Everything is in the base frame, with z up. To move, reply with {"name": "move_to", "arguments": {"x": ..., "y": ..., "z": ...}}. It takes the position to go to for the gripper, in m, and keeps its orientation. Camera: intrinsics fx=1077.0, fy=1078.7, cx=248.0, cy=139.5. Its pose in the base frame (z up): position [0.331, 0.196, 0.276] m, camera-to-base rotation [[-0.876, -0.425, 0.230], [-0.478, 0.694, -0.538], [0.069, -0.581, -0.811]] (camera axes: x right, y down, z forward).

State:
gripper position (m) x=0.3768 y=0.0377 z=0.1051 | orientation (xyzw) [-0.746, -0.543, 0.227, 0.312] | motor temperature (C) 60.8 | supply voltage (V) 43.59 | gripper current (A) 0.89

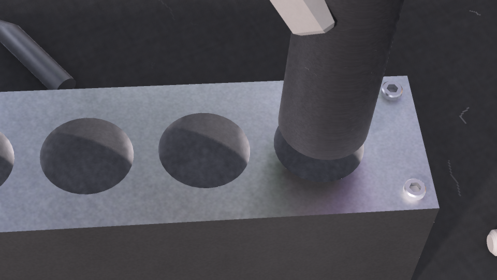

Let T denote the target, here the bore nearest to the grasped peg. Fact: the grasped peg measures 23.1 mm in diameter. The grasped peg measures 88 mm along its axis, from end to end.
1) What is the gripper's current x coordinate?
0.3768
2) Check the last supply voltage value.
43.59 V
